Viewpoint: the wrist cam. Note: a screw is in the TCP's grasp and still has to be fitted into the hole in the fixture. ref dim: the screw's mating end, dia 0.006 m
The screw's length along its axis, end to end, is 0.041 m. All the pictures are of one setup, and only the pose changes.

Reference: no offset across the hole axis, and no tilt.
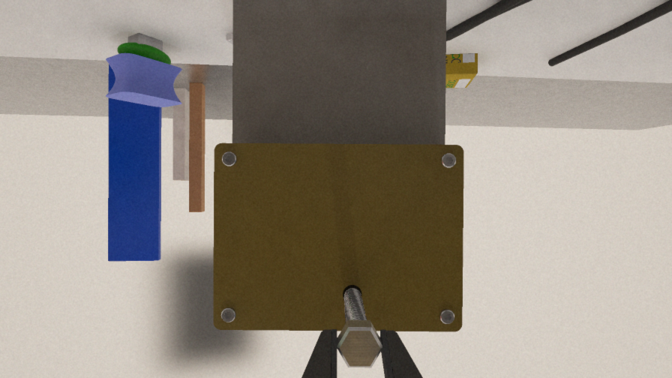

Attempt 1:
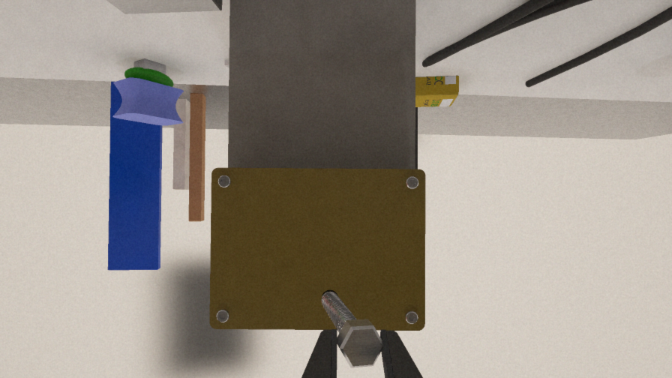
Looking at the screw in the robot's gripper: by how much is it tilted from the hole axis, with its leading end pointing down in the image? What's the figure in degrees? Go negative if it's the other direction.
0

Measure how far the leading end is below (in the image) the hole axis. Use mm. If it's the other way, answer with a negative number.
-5.8
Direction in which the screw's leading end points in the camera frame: [-0.20, 0.02, 0.98]

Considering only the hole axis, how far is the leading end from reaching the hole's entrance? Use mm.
Can't tell exactly when looking along the axis: roughly 15 to 31 mm. A side view would settle it.

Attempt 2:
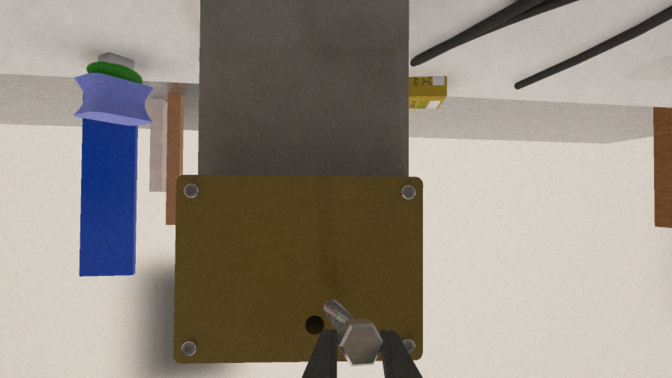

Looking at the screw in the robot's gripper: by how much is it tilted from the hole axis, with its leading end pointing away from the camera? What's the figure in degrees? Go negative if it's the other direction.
4

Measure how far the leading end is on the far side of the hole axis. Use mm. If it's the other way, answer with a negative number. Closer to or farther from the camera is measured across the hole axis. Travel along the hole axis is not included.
-6.7
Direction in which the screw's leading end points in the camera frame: [-0.18, 0.10, 0.98]
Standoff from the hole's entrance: 4.5 mm

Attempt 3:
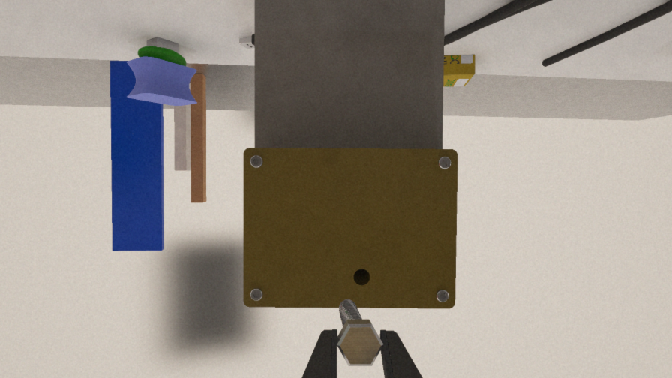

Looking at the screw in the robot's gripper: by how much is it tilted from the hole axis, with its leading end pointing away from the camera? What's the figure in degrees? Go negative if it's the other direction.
7

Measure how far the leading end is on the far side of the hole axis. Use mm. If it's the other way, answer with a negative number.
2.6
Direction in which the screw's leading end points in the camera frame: [-0.04, 0.10, 0.99]
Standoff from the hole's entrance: 25.7 mm
